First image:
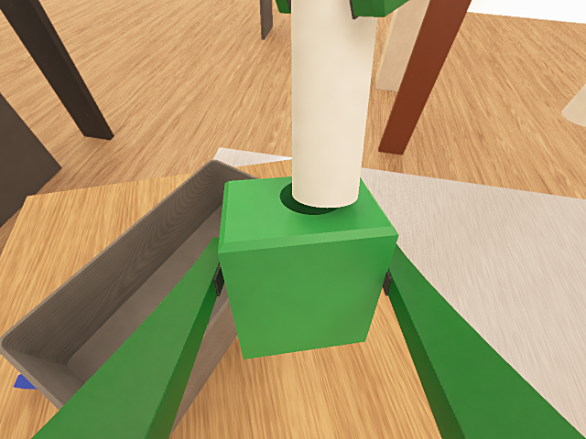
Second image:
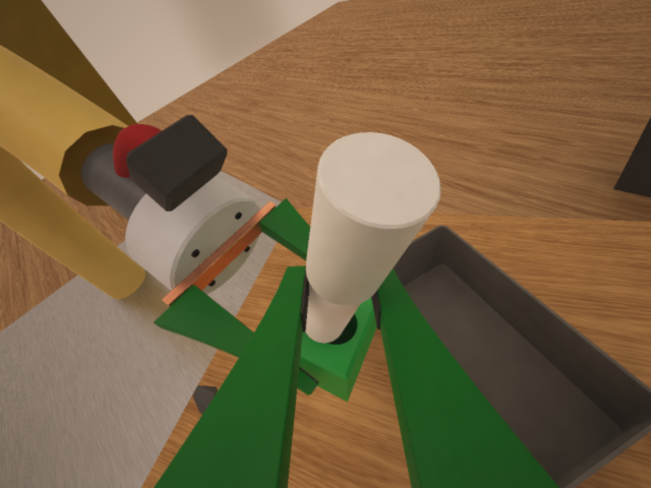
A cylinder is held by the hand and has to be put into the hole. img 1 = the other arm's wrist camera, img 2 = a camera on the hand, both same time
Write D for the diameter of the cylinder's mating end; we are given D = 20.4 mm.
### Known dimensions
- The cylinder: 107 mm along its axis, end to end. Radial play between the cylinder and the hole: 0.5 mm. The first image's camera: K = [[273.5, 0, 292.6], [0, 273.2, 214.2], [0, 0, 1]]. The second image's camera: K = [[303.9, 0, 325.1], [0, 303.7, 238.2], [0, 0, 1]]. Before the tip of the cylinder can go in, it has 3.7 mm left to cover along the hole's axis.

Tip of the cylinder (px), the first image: (324, 194)
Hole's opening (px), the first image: (311, 195)
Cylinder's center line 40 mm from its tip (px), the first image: (332, 44)
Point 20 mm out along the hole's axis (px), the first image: (314, 138)
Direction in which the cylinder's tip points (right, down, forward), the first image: [0.00, 0.90, 0.44]
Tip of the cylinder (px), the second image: (323, 321)
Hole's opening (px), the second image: (336, 323)
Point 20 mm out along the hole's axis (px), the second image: (334, 306)
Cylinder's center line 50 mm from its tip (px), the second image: (338, 283)
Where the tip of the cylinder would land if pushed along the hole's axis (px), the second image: (324, 324)
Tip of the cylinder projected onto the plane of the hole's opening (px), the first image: (323, 203)

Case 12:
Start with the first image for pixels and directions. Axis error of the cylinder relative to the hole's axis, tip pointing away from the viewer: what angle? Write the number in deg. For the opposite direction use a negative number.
-11

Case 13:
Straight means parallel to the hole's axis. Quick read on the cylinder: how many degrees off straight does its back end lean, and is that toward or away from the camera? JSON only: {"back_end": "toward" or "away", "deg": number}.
{"back_end": "away", "deg": 11}

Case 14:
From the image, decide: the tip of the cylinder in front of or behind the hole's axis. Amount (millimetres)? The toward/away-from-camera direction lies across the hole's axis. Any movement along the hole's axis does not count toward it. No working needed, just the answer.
In front, 4 mm

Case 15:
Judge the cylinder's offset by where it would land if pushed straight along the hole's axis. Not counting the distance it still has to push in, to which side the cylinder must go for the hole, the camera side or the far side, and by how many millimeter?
To the far side, 4 mm.

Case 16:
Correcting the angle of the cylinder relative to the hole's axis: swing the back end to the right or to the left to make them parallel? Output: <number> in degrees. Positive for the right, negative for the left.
+1

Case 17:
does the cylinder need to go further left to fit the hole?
yes

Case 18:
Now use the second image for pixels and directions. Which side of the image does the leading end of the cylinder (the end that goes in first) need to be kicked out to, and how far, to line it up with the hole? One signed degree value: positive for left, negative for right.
-9°
